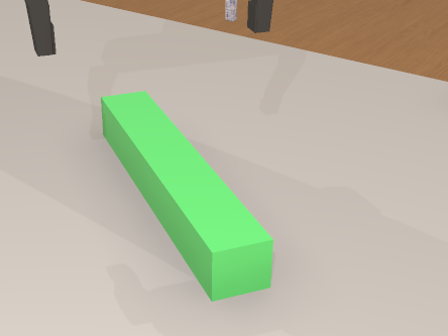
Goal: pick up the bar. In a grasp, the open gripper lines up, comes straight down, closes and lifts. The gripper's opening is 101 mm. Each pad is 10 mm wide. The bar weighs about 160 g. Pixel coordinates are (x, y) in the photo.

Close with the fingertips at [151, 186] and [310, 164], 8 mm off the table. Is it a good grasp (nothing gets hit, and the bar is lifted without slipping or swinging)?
No.
